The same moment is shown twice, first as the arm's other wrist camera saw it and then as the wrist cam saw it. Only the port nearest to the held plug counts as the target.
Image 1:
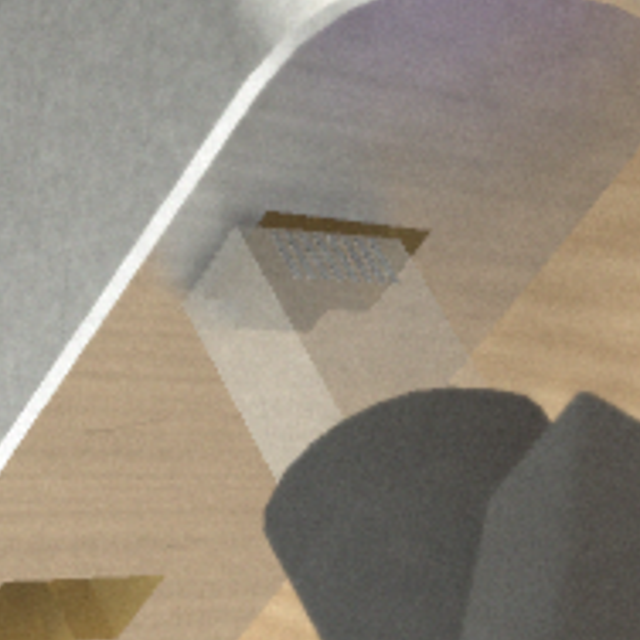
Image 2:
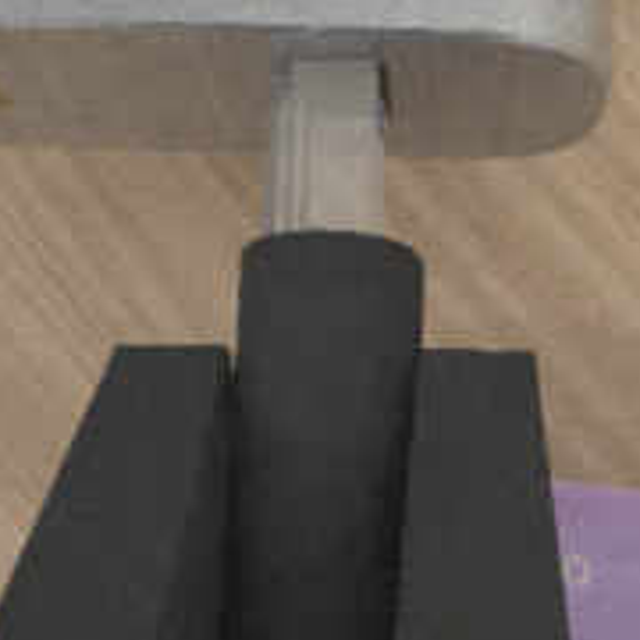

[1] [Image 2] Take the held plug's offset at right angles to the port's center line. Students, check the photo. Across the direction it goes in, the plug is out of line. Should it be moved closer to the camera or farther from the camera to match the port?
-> Farther
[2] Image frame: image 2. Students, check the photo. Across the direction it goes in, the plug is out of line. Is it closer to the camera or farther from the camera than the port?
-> Closer
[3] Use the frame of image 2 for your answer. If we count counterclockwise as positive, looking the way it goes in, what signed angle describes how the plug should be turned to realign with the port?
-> -2.1°
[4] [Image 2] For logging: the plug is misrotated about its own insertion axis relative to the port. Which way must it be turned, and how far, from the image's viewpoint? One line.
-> clockwise 2.1 degrees
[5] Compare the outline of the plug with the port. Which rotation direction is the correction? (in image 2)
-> Clockwise
